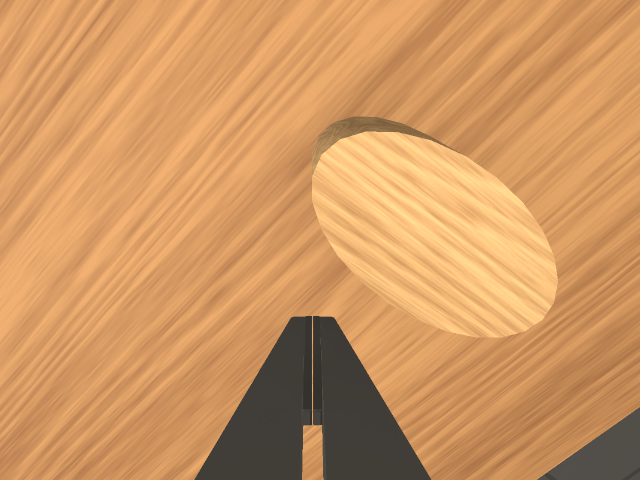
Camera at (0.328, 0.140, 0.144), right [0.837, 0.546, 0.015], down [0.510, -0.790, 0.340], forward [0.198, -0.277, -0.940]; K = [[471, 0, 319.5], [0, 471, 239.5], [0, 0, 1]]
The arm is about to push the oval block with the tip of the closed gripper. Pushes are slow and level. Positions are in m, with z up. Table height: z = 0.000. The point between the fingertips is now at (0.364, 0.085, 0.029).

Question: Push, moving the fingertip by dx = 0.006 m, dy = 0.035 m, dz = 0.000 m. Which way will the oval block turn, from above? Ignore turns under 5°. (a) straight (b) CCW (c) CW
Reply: c

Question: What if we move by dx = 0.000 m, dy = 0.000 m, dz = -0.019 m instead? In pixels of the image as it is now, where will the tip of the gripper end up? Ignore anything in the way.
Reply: (312, 291)

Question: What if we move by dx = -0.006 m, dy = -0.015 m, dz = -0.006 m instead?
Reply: (268, 338)

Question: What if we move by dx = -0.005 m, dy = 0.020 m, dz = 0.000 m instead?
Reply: (339, 256)
